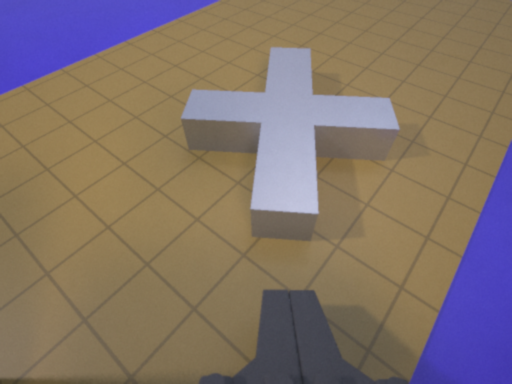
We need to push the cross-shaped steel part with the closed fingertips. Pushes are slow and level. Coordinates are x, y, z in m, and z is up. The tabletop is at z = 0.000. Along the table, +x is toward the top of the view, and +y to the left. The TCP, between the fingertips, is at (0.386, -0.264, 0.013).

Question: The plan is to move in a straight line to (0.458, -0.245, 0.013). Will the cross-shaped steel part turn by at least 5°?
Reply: Yes.
